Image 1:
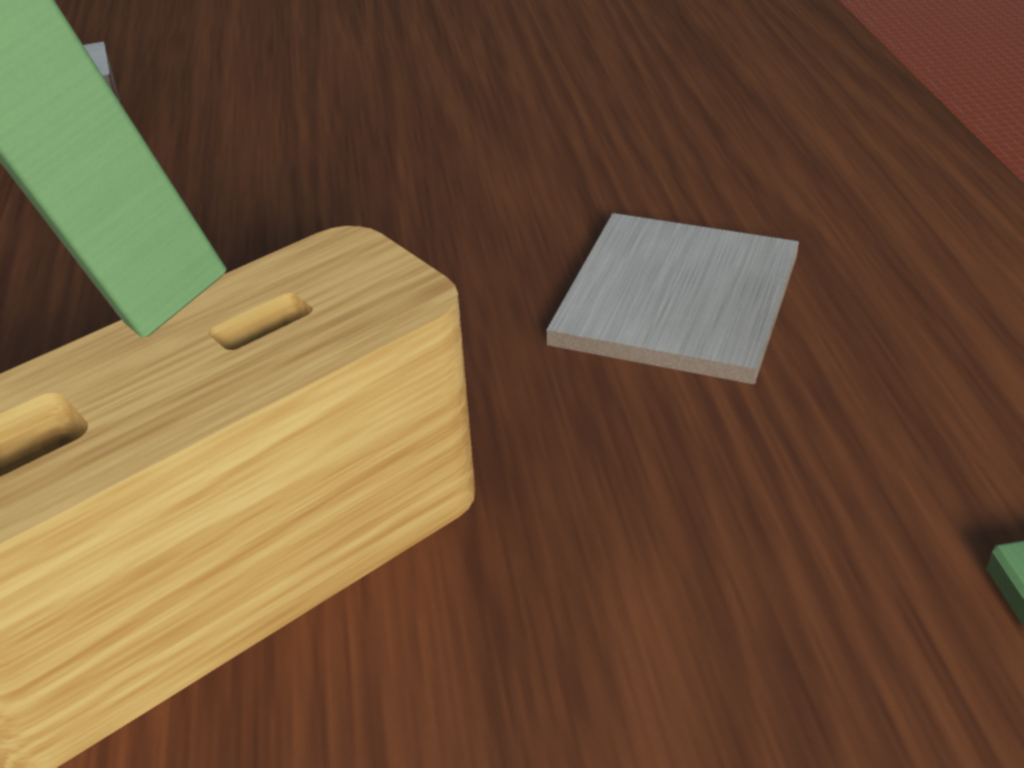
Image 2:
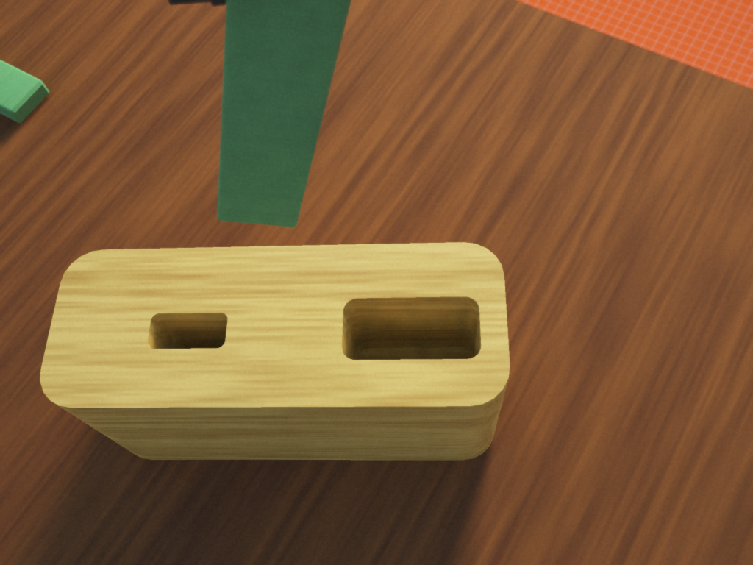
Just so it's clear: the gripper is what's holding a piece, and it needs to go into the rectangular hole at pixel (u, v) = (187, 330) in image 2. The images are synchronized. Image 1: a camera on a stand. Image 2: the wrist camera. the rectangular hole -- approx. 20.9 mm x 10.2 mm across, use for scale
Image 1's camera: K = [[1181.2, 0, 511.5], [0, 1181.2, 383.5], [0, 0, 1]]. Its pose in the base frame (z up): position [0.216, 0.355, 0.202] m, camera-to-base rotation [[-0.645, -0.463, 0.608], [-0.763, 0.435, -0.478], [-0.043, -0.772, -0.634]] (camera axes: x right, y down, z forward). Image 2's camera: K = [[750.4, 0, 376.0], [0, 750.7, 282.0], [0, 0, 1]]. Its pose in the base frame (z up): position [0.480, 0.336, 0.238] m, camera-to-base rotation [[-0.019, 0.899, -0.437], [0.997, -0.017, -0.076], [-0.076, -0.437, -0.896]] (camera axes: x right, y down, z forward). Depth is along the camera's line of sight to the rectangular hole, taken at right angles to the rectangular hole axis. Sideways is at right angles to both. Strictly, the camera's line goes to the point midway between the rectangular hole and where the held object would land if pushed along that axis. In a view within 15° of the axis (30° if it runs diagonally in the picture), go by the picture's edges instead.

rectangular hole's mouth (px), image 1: [261, 320]
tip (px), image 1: [178, 299]
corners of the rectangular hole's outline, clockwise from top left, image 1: [204, 330], [291, 290], [316, 310], [229, 352]
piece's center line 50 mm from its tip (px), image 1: [11, 63]
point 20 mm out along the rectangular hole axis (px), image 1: [243, 239]
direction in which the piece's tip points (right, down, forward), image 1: [0.27, 0.62, 0.73]
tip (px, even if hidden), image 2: [257, 211]
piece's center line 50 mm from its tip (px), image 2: [276, 76]
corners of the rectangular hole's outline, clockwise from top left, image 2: [151, 313], [228, 312], [224, 348], [146, 348]
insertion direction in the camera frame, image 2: [0.08, 0.44, 0.90]
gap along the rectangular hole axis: 27 mm
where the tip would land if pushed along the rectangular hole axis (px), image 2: [279, 262]
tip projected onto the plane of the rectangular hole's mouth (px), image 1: [209, 415]
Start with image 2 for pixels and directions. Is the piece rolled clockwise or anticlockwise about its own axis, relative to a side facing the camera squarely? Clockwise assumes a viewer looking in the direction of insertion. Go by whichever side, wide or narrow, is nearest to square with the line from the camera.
anticlockwise
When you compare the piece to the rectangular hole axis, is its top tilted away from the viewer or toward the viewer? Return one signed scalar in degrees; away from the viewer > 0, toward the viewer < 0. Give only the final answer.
-10
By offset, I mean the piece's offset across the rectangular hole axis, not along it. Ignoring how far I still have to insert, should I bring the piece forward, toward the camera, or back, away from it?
I should bring it forward.
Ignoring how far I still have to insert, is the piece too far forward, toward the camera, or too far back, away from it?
It's too far back.
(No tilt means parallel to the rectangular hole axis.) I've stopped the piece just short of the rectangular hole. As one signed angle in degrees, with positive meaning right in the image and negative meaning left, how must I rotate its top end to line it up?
-13°
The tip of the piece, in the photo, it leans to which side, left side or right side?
left
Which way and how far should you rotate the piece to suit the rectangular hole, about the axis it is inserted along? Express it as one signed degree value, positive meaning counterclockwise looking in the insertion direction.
-2°
